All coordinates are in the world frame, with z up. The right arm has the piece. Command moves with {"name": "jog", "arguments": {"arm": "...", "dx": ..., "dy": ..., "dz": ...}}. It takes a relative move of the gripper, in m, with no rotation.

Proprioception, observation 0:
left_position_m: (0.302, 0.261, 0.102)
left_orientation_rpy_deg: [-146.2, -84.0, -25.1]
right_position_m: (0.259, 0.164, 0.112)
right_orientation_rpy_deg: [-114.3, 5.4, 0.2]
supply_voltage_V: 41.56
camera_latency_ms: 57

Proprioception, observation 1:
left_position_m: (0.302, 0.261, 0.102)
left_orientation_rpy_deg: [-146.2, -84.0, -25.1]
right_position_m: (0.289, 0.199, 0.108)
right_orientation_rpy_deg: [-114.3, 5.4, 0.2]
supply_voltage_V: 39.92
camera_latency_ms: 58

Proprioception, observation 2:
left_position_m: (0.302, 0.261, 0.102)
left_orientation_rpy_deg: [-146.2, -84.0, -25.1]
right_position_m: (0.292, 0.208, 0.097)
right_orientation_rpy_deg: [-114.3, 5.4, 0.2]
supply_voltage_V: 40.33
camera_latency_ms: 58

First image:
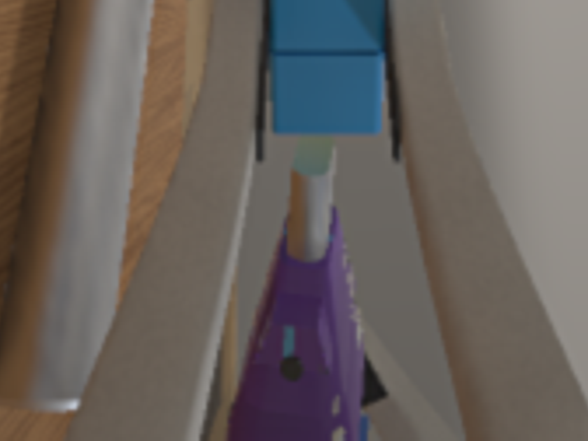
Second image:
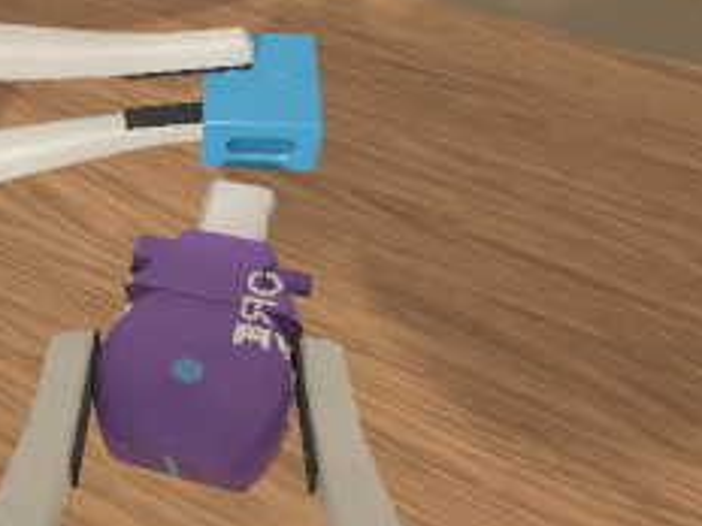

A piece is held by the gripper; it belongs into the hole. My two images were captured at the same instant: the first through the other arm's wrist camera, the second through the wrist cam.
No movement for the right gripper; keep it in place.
{"name": "jog", "arguments": {"arm": "right", "dx": 0.000, "dy": 0.000, "dz": 0.000}}

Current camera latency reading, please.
58 ms
